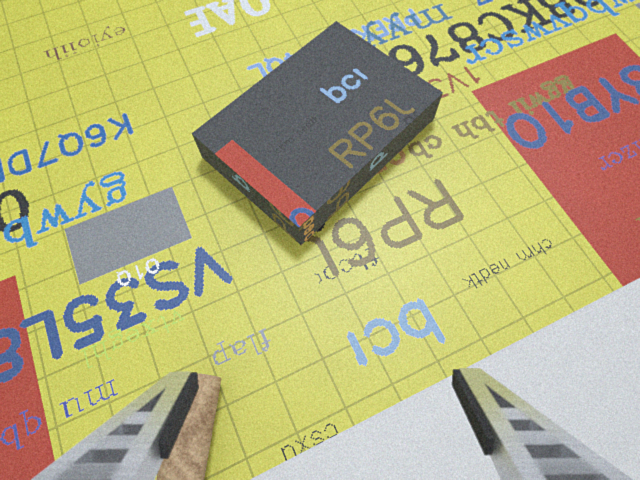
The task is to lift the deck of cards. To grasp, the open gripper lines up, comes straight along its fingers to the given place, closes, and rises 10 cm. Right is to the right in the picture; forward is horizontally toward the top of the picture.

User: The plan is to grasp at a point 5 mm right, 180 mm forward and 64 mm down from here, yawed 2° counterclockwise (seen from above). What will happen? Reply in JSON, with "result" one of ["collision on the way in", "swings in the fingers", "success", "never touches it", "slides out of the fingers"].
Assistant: {"result": "slides out of the fingers"}
